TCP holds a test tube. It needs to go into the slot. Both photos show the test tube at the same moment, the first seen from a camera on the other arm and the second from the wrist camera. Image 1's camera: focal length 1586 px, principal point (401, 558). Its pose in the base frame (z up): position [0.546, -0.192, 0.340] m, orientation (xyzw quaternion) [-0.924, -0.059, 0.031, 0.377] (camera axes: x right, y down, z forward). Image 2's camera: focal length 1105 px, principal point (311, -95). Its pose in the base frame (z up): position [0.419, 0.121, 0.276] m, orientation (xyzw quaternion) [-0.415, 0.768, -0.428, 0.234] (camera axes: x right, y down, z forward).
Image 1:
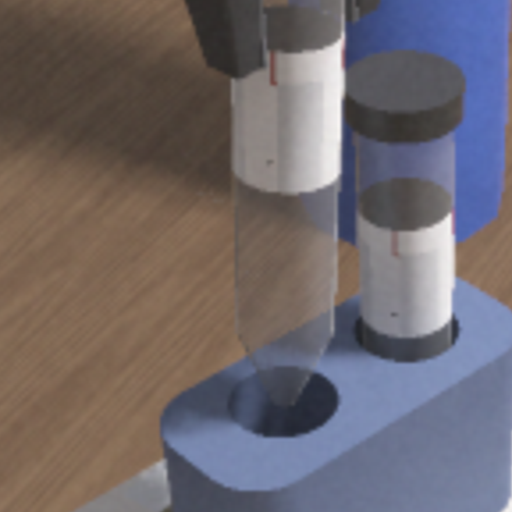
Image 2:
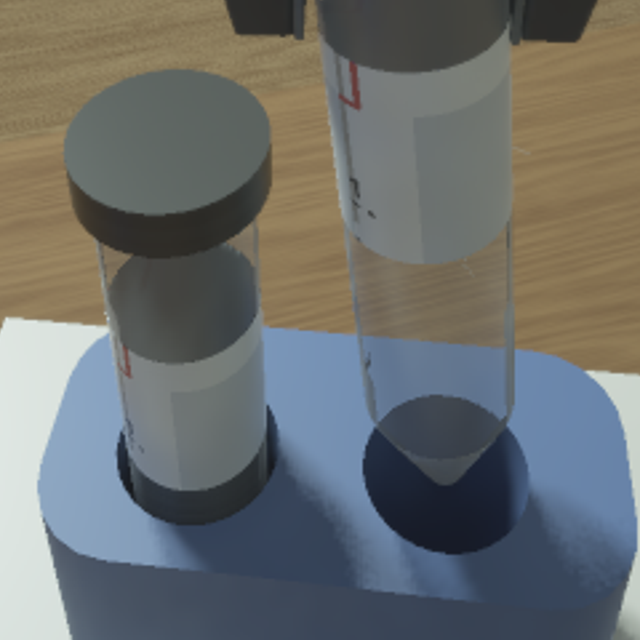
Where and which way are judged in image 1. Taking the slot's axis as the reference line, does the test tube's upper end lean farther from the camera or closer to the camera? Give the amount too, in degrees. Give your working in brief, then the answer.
Bottom at (283, 399)
50 mm back along its center line: (286, 182)
If it were straight, that would be at (266, 191)
The difference has a component of 9.0 px farther from the camera
At about 2.94 px/mm, that's 9.0 / 2.94 = 3.1 mm
Its upper end leans asin(3.1 / 50) = 4° that way, so its bottom points closer to the camera
Answer: farther, 4°
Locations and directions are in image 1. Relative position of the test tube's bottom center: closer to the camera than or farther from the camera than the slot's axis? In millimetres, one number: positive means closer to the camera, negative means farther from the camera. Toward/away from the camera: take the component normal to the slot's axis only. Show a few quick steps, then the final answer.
Image 1: bottom at (283, 399), slot at (283, 401)
Image 2: bottom at (444, 468), slot at (445, 469)
Let g be the gap along the axis, d the offset away from image 1's camera, and s the offset to the right in image 1
s ≈ 0.1 mm
In image 1 it looks 0.4 mm out along the axis: 0.77 g + 0.64 d = 0.4
In image 2 it looks 0.2 mm out along the axis: 0.53 g - 0.72 d + 0.45 s = 0.2
Solving: g = 0.4 mm, d = 0.1 mm
Answer: -0.1
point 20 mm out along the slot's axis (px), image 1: (276, 324)
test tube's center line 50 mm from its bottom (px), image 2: (426, 215)
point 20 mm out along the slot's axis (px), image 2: (454, 380)
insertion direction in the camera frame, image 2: [0.00, 0.85, 0.52]
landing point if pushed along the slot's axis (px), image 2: (444, 469)
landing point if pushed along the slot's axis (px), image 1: (284, 400)
